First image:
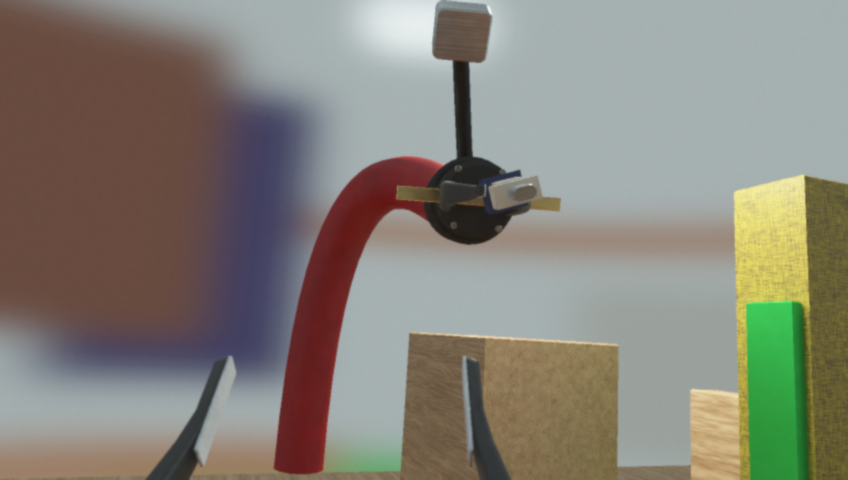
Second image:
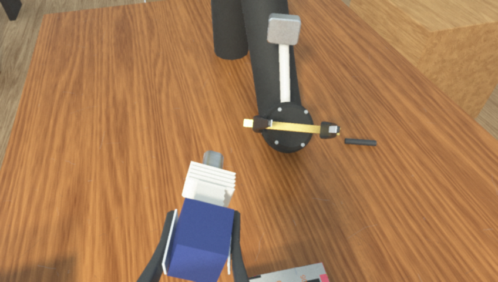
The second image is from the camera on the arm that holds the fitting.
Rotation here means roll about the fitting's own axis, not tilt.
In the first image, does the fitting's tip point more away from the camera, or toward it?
toward
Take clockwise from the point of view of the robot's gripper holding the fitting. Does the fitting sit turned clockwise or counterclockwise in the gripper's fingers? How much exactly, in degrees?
clockwise, 19°
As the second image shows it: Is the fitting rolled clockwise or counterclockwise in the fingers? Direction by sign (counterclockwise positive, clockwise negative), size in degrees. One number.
-19
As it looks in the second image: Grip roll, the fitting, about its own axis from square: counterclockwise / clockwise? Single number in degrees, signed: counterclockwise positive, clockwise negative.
-19
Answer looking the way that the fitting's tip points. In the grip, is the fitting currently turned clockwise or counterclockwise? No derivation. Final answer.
clockwise
